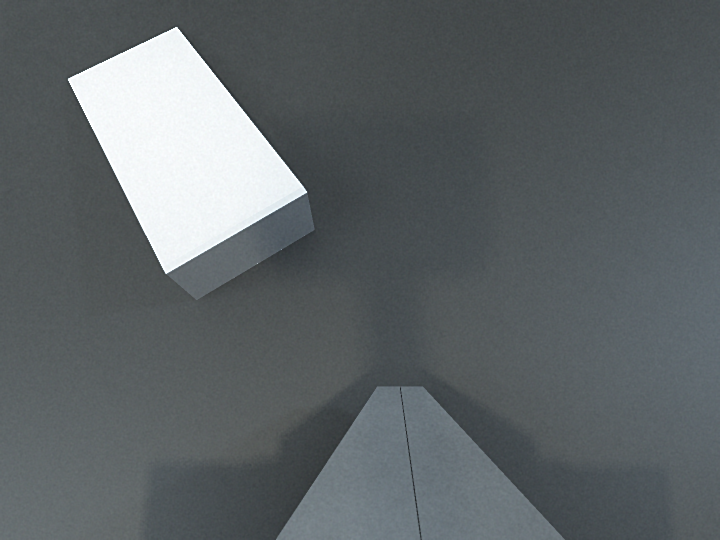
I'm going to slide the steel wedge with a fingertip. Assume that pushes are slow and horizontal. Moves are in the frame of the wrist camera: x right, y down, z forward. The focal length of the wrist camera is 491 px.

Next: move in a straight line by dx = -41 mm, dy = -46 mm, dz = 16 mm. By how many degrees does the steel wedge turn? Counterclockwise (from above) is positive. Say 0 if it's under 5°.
0

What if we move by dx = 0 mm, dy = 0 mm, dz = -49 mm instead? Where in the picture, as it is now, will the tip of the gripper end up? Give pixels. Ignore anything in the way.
(426, 502)

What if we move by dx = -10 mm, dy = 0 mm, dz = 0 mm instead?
(358, 405)
